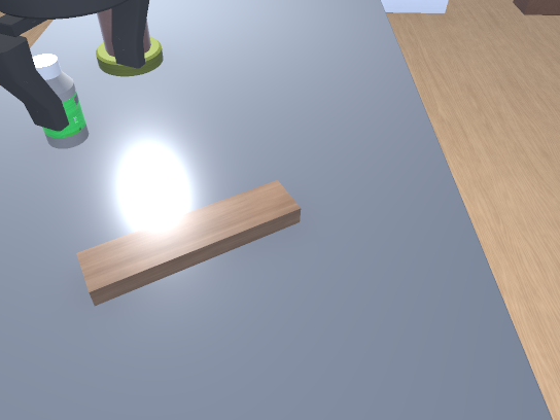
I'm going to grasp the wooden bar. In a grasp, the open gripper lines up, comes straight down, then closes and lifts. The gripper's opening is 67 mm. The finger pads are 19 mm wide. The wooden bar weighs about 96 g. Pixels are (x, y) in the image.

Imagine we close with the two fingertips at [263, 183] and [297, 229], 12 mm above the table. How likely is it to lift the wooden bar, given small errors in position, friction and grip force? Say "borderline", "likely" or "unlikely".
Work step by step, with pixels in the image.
Way in: clear.
The fingers overlap it by 7 mm from their tips.
Width at the pads: 43 mm
Once gripped, the pads press on it head-on.
Weight: about 96 g
Center of mass: [195, 236], 85 mm horizontally from the middle of where it's gripped
The pads can hold that.
Answer: likely
